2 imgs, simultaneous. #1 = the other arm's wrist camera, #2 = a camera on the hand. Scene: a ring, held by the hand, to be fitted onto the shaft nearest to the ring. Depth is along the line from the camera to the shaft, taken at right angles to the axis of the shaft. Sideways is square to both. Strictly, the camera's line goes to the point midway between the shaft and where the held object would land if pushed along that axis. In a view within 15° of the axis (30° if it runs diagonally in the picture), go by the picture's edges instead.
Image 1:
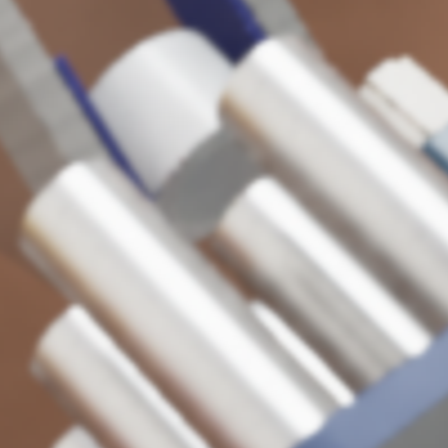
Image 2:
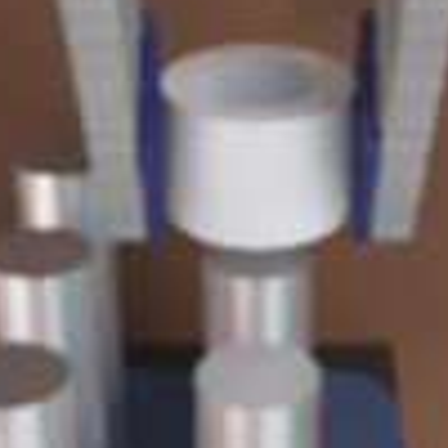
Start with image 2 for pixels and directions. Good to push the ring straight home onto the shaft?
Yes. It's lined up and straight, so slide it straight on.
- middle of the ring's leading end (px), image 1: [219, 180]
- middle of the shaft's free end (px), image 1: [254, 217]
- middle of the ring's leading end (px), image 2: [257, 203]
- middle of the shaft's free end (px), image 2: [257, 252]
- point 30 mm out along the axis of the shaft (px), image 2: [258, 12]
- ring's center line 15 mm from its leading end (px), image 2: [258, 84]
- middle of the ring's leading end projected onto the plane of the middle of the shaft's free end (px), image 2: [257, 253]
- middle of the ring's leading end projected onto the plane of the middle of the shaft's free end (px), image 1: [254, 216]
